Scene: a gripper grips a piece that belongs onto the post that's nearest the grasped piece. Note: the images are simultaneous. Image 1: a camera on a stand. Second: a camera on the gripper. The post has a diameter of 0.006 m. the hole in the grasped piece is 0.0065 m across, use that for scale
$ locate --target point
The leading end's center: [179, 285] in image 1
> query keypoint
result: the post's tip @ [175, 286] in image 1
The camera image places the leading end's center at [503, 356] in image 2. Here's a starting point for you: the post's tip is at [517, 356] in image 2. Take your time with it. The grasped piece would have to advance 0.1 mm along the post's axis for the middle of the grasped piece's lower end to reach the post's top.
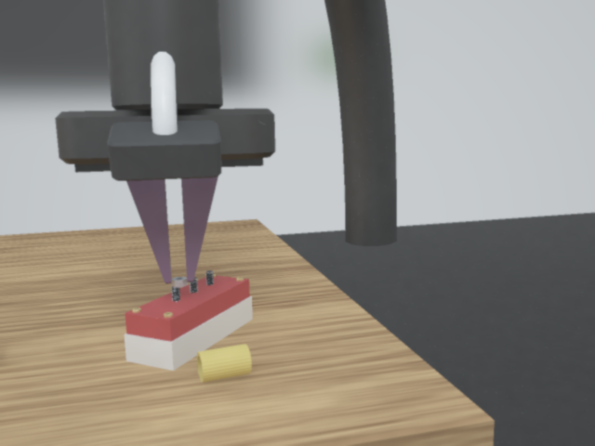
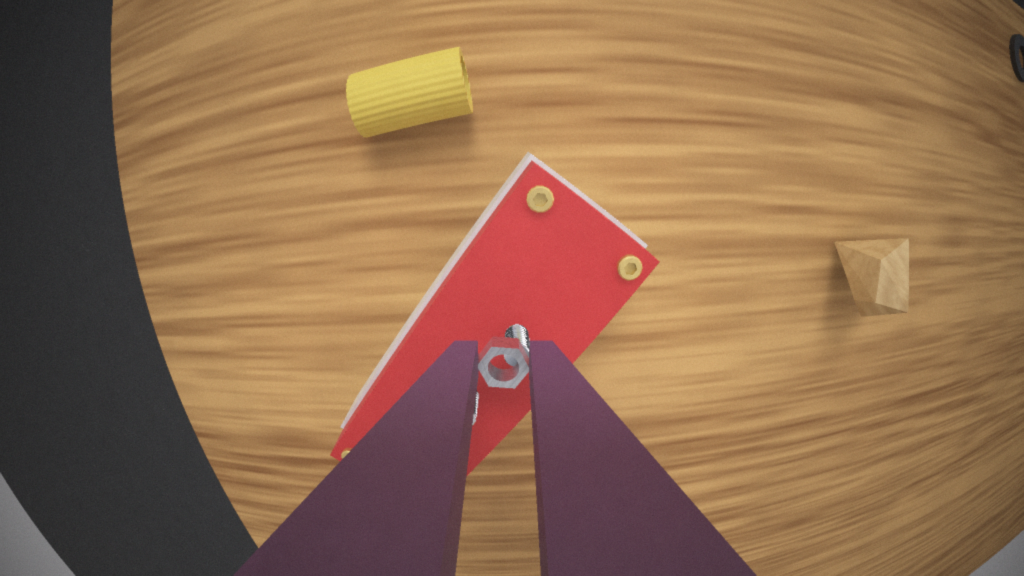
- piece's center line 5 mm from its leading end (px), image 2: [503, 367]
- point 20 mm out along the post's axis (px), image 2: [518, 409]
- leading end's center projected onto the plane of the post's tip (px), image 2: [503, 356]
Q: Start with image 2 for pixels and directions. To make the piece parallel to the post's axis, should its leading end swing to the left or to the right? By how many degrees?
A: 0°
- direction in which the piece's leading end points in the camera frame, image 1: [0.02, 0.98, 0.18]
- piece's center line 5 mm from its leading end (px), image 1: [179, 278]
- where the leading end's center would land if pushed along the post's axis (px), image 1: [179, 285]
